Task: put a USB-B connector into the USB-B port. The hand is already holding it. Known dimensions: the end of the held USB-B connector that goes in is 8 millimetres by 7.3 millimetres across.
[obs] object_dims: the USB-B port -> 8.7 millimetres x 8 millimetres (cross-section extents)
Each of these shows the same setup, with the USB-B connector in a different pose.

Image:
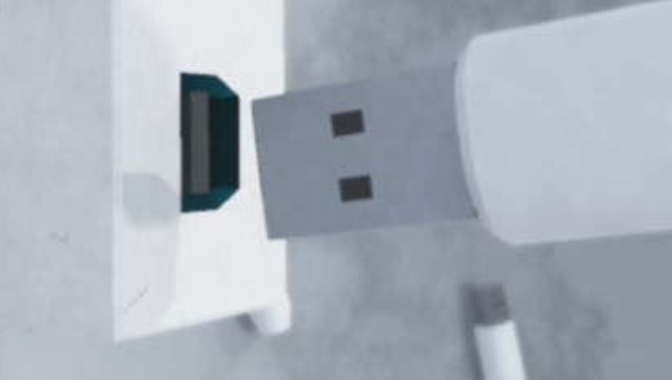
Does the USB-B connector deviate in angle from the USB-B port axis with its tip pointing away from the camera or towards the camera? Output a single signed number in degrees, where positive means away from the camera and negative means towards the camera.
1

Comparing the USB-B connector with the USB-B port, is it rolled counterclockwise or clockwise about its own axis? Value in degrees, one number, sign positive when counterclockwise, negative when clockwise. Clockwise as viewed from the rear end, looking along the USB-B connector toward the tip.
-3

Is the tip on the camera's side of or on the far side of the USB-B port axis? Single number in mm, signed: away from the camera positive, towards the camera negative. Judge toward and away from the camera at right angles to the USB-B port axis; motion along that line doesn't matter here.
-2.9

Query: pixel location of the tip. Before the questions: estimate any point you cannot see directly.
[284, 171]

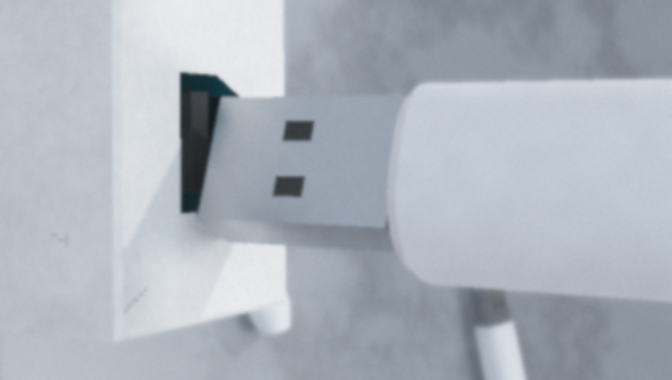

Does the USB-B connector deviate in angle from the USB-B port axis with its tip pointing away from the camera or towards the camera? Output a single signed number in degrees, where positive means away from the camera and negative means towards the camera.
-1

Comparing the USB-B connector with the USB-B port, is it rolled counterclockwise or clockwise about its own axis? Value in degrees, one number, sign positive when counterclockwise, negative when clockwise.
-23

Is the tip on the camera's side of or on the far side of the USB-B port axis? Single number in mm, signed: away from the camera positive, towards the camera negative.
1.1

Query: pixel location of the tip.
[230, 178]

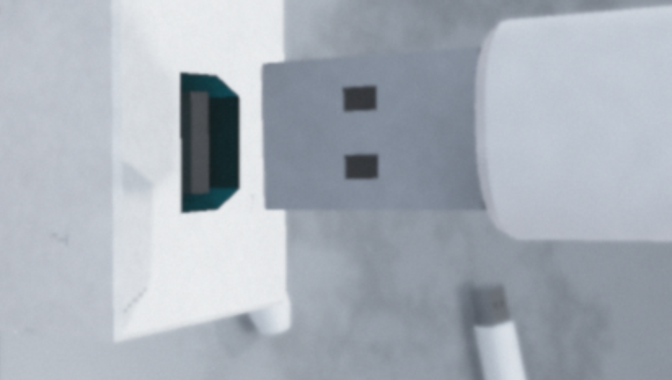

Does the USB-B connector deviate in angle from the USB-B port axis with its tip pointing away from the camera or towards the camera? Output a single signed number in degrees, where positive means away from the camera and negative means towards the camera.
0

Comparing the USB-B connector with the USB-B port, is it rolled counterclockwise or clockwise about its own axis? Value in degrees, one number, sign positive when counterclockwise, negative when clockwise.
-2

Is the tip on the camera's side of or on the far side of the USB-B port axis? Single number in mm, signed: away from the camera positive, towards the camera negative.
-5.0

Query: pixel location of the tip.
[288, 138]

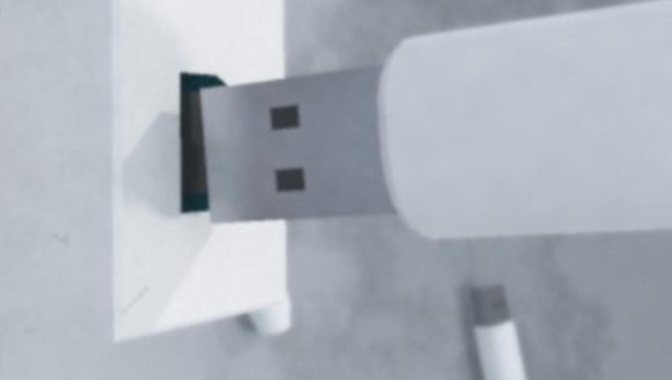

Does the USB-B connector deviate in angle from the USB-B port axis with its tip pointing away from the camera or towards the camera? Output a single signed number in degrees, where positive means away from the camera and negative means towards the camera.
5

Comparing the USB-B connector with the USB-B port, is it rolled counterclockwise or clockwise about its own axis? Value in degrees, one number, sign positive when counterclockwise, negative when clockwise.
0

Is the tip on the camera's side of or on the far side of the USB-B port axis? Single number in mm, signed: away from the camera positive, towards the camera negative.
-1.2

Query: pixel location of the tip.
[235, 156]

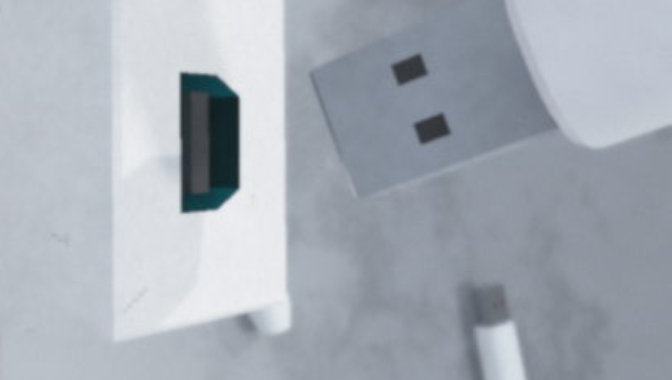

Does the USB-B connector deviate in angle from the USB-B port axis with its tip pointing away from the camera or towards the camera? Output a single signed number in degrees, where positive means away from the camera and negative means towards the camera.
1

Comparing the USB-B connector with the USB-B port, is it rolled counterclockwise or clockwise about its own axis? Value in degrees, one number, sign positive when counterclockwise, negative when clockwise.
1

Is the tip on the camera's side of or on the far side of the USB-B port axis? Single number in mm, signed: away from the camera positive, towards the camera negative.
1.9

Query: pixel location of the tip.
[355, 133]

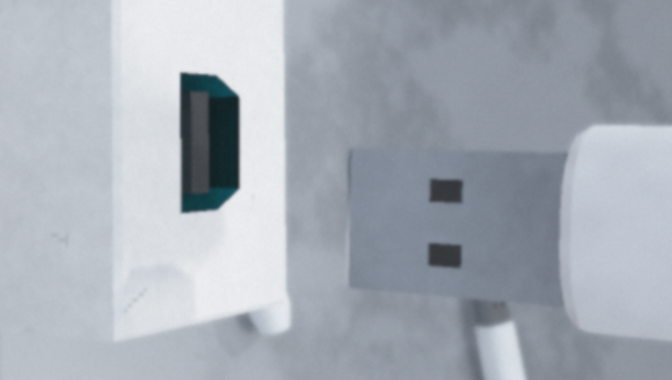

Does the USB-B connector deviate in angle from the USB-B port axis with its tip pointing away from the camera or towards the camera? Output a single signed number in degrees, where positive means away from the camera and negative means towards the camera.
0

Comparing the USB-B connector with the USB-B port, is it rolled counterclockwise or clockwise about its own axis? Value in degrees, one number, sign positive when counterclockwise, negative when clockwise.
-1

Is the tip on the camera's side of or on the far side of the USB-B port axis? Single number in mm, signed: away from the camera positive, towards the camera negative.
1.7

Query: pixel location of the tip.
[369, 215]

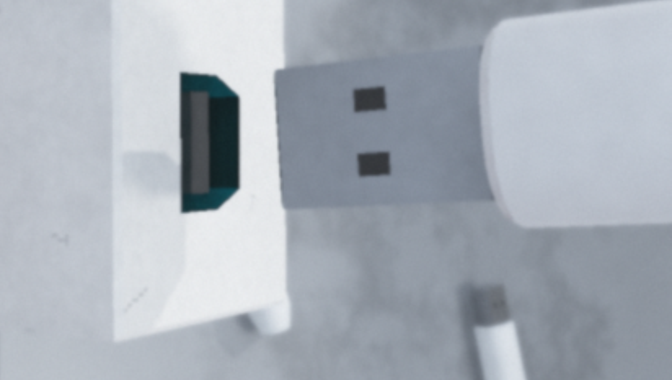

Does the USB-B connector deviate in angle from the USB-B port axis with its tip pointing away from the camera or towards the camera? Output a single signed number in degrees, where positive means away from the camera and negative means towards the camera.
0

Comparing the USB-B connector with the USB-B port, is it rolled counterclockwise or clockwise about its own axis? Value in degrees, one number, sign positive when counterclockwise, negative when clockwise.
-1

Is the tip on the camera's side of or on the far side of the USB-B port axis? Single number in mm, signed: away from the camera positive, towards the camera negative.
-1.5

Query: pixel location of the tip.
[302, 140]
